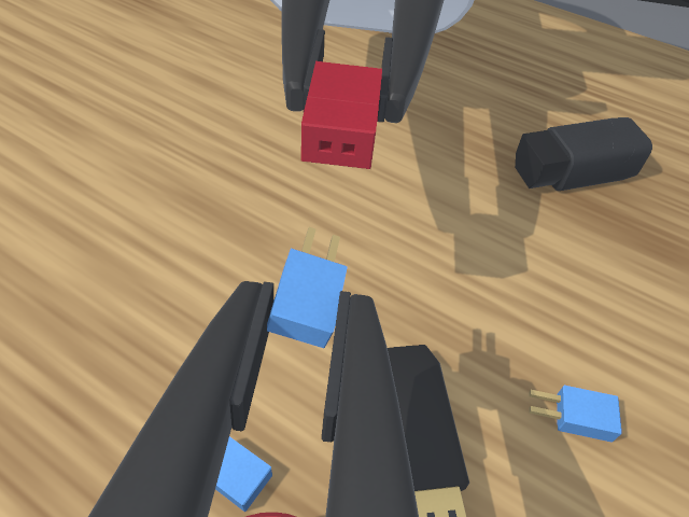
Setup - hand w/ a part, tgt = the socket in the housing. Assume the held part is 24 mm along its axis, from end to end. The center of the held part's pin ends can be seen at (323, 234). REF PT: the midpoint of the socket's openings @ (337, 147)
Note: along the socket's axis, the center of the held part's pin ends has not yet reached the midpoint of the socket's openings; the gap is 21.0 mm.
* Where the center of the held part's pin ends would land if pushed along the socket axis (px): (335, 164)

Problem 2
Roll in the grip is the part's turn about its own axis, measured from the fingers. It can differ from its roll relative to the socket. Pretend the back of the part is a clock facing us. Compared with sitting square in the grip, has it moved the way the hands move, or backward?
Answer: It has moved the way the hands move, 13°.

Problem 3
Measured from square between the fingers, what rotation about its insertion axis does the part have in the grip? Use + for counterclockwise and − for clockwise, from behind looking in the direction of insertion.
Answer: -13°
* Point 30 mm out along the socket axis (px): (319, 254)
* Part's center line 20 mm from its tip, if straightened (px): (309, 317)

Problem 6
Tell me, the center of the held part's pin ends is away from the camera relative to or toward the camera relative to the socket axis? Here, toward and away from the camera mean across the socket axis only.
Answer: Away

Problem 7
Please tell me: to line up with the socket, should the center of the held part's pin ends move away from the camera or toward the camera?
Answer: Toward

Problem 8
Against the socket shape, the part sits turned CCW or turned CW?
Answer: CW

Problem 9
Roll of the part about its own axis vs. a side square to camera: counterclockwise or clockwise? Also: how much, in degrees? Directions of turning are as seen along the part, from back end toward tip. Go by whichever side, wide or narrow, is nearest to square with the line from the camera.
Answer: Clockwise, 5°

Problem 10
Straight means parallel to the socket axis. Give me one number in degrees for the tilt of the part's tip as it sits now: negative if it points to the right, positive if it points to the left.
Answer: -4°

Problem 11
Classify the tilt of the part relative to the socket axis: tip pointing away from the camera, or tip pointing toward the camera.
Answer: Away

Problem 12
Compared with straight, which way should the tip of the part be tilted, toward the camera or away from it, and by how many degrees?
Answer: Toward the camera, 2°
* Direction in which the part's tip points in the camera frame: [0.16, -0.75, 0.65]
